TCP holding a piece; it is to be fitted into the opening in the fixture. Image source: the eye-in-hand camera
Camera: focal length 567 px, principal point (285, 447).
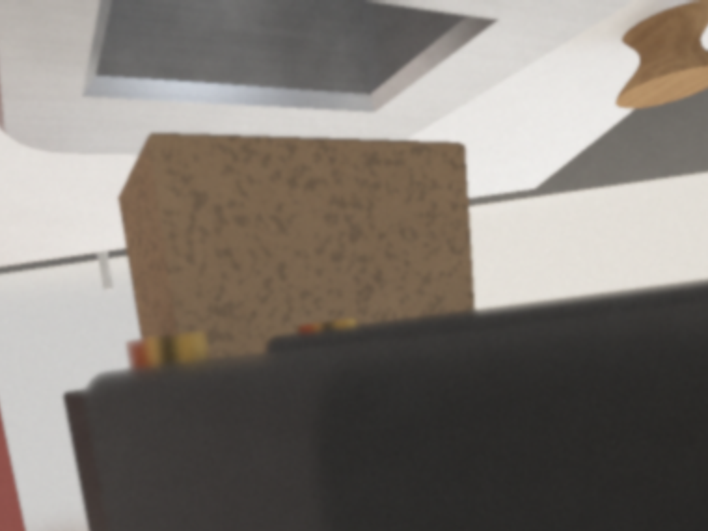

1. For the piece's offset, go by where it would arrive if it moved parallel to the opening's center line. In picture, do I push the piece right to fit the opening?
Yes
